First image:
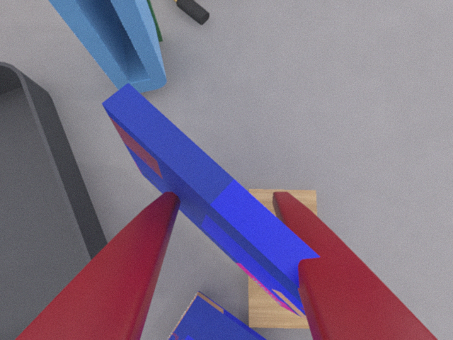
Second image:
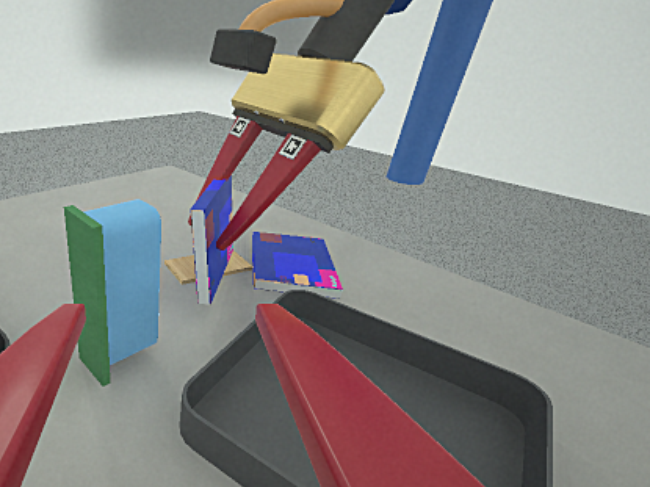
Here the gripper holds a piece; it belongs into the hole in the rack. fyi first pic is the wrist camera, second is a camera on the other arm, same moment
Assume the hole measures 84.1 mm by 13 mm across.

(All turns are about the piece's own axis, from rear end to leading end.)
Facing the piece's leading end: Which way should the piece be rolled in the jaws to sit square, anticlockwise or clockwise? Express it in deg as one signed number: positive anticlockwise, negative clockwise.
-11
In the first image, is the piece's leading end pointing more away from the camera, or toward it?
Away
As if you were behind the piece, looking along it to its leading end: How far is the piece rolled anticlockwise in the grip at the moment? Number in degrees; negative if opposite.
-11
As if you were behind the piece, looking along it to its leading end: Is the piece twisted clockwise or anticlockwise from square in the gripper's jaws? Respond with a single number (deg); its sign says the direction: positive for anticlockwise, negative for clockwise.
-11
